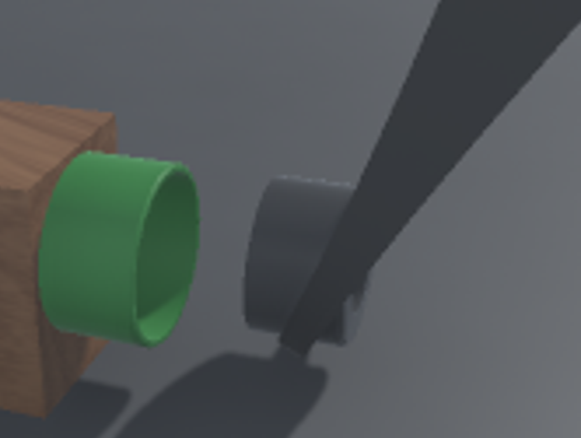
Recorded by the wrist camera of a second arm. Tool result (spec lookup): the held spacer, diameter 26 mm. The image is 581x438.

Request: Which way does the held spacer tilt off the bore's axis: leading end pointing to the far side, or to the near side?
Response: near side
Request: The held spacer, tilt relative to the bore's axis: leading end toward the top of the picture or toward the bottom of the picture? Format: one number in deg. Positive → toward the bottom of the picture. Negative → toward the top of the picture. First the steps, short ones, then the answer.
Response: Leading end at (266, 253)
10 mm back along its center line: (325, 263)
If it were straight, that would be at (325, 262)
The difference has a component of 0.2 px toward the bottom of the picture
At about 6.18 px/mm, that's 0.2 / 6.18 = 0.0 mm
Its rear end leans asin(0.0 / 10) = 0° that way
Final answer: 0
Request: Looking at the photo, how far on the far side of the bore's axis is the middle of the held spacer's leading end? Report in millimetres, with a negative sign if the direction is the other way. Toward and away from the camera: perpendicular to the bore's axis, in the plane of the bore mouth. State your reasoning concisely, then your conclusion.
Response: Leading end at (266, 253), bore at (168, 256)
Gap along the axis ≈ 11.4 mm
Pushed straight in, it lands at (201, 242)
Its miss has a component of 29.8 px to the far side
Scale that way ≈ 1.99 px/mm
Offset = 29.8 / 1.99 = 15.0 mm
Final answer: 15.0
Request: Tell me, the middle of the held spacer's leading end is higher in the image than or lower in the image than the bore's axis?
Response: higher
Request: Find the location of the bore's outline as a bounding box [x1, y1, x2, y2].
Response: [134, 171, 198, 340]
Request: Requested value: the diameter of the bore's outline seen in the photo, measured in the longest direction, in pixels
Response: 172 px
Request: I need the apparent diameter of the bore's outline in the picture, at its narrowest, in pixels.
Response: 57 px
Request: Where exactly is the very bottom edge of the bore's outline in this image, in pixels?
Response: (154, 341)
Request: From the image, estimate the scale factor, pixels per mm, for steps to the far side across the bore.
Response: 2.1
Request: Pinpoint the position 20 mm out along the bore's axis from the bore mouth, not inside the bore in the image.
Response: (291, 277)
